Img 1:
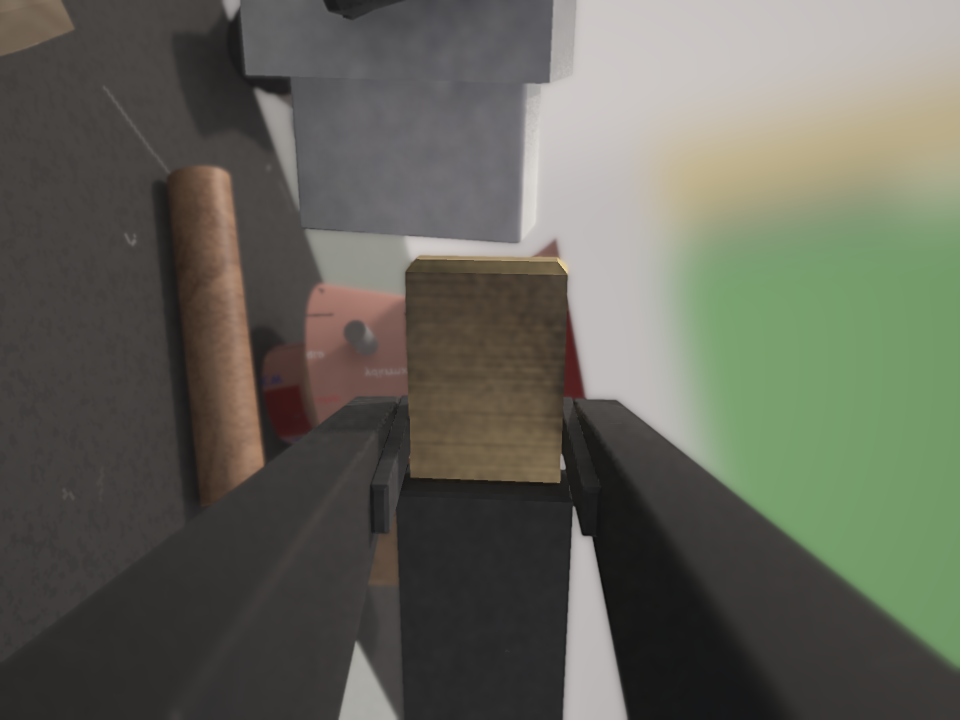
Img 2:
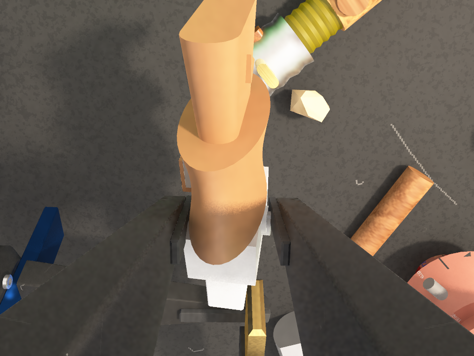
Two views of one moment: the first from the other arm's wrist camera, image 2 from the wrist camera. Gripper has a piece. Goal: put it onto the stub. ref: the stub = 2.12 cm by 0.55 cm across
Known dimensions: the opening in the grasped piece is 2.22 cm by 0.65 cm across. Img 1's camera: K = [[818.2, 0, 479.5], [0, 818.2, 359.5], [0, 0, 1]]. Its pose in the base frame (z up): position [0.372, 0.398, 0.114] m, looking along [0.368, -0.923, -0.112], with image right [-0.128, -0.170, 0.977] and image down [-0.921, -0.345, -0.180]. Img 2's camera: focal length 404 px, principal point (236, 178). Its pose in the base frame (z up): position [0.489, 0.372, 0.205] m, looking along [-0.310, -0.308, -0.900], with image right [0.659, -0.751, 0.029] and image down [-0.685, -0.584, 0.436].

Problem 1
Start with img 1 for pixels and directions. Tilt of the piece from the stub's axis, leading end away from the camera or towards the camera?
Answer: Away
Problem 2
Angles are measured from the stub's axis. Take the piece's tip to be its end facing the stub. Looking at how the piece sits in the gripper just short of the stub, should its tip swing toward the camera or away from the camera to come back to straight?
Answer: Its tip should swing 1.9° toward the camera.
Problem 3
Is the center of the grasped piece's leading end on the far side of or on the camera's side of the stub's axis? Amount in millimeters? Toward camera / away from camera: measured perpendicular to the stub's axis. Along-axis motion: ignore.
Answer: Camera's side, 7.0 mm
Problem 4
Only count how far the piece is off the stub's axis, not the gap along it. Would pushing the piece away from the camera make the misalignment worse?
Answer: No
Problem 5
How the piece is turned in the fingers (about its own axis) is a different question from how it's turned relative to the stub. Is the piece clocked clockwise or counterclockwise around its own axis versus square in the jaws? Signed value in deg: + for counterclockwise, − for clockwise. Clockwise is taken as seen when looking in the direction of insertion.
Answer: -8.9
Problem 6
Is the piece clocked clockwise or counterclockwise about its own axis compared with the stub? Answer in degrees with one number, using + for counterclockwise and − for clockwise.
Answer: -9.0
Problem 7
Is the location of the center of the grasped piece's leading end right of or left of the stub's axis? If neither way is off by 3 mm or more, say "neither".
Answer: Left
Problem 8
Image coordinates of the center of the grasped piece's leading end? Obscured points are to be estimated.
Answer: (420, 227)
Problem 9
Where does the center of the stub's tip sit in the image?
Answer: (487, 258)
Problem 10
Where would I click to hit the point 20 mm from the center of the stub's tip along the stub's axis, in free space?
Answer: (488, 98)
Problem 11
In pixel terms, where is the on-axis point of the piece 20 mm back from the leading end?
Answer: (418, 50)
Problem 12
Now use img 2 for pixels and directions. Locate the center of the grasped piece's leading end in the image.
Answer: (232, 273)
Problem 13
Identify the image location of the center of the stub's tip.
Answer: (256, 303)
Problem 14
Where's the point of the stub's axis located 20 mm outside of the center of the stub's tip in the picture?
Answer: (259, 262)
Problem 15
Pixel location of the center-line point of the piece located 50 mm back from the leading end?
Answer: (227, 149)
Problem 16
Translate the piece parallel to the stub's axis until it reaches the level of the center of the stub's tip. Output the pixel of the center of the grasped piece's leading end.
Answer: (232, 283)
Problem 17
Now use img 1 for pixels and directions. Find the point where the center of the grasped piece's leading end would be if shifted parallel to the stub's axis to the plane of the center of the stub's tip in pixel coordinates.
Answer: (421, 271)
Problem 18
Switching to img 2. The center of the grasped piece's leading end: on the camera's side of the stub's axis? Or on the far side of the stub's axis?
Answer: Far side
